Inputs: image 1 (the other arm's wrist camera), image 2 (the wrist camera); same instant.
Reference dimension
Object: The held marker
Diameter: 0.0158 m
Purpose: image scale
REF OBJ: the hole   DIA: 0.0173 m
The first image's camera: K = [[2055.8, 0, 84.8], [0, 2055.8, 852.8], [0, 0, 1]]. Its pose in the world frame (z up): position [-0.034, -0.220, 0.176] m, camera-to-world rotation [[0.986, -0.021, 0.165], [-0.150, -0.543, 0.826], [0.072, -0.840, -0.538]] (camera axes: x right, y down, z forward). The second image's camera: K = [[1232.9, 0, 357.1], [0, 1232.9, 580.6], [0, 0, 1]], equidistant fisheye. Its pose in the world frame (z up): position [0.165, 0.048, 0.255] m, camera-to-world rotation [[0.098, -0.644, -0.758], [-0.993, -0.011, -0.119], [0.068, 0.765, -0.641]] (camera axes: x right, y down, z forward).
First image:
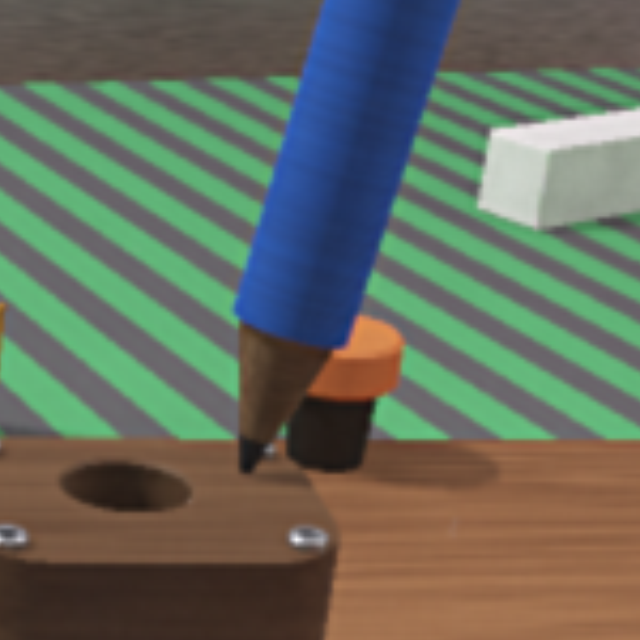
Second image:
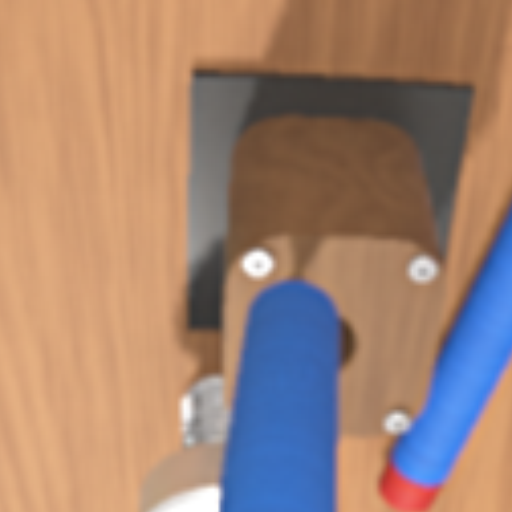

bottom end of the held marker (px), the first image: (245, 472)
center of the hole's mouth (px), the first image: (127, 484)
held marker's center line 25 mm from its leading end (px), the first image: (302, 289)
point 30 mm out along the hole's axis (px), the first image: (147, 257)
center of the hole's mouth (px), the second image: (311, 346)
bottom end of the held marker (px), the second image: (297, 275)
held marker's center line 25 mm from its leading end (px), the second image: (291, 336)
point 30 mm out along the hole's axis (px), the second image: (318, 455)
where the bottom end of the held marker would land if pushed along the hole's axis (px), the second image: (297, 274)
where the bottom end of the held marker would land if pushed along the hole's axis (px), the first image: (245, 474)

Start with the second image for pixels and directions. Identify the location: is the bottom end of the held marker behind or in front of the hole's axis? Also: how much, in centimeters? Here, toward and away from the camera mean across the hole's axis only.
in front, 1.71 cm

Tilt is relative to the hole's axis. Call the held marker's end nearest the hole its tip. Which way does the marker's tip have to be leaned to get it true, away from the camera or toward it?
Toward

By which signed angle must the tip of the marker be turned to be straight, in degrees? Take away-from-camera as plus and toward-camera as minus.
-12°

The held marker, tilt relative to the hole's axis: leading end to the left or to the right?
right

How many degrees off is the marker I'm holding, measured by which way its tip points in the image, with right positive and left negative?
3°
